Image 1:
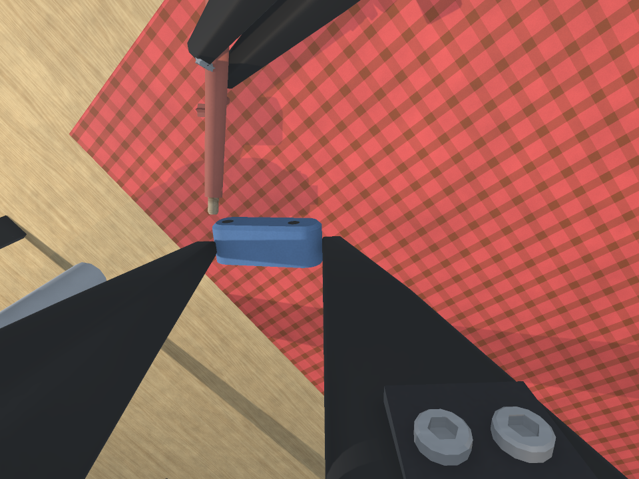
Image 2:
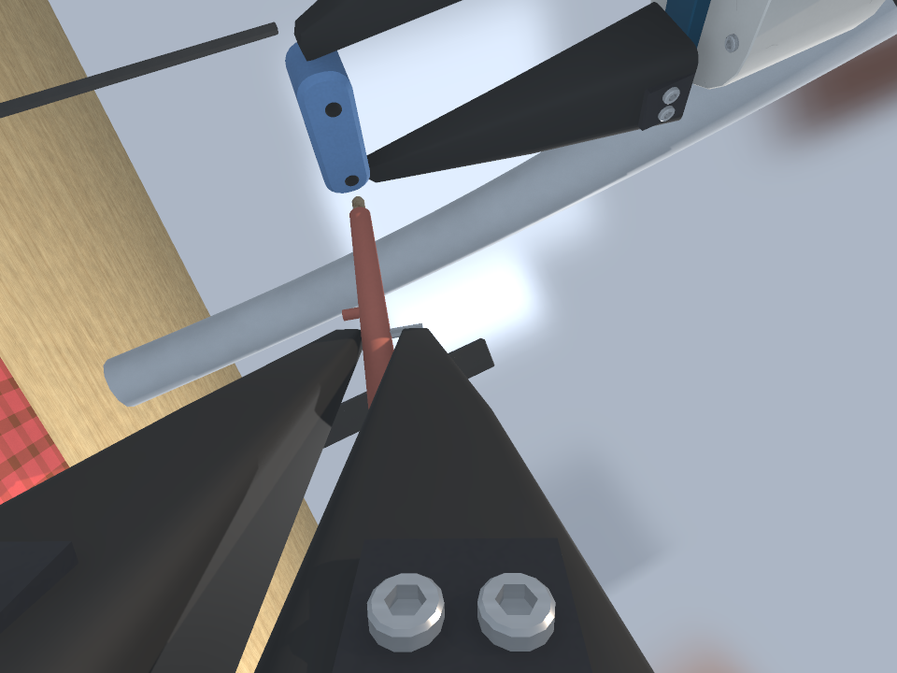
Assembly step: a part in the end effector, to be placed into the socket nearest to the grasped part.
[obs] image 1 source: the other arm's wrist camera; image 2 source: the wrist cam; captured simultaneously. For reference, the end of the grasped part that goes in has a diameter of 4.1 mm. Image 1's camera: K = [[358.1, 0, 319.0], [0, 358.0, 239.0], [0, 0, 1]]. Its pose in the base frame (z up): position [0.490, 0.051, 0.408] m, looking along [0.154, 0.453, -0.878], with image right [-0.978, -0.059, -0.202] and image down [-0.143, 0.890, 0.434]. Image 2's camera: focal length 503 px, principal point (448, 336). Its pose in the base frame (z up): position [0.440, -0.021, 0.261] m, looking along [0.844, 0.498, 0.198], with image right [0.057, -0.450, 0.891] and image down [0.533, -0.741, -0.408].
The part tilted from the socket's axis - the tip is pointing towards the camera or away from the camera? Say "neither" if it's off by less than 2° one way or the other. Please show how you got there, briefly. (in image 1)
If it were straight, the part would be seen about 76° from end-on
It's seen about 82° from end-on
Its tail end leans 82 - 76 = 6° away from the camera, so its tip points towards the camera
So: Towards

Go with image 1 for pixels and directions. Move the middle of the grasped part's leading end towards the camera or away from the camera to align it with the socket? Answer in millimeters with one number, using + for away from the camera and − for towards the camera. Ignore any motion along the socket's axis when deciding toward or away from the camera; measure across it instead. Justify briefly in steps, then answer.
Image 1: tip at (213, 214), socket at (227, 221)
Image 2: tip at (357, 199), socket at (351, 180)
Let g be the gap along the axis, d the offset away from image 1's camera, and s the offset to the right in image 1
s ≈ -5.2 mm
In image 1 it looks 3.6 mm out along the axis: 0.97 g + 0.26 d = 3.6
In image 2 it looks -0.3 mm across the axis (right is positive): -0.92 d - 0.4 s = -0.3
Solving: g = 3.0 mm, d = 2.6 mm
So: -2.6

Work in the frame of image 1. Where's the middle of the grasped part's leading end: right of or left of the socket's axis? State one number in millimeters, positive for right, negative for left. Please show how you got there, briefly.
Tip at (213, 214), socket at (227, 221)
Gap along the axis ≈ 3.0 mm
Pushed straight in, it lands at (214, 221)
Its miss has a component of 13.5 px left
Scale that way ≈ 2.57 px/mm
Offset = 13.5 / 2.57 = 5.3 mm
So: -5.3

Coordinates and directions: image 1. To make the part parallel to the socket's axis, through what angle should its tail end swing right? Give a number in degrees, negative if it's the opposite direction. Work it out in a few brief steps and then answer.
Tip at (213, 214)
50 mm back along its center line: (216, 81)
If it were straight, that would be at (193, 78)
The difference has a component of 22.1 px right
At about 2.84 px/mm, that's 22.1 / 2.84 = 7.8 mm
Its tail end leans asin(7.8 / 50) = 9° that way, so its tip points left
So: -9
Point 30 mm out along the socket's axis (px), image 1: (217, 144)
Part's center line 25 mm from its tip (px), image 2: (365, 257)
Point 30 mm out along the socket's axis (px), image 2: (378, 252)
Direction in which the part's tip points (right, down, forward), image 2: [-0.19, -0.84, 0.51]
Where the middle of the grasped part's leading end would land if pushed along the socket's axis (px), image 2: (355, 193)
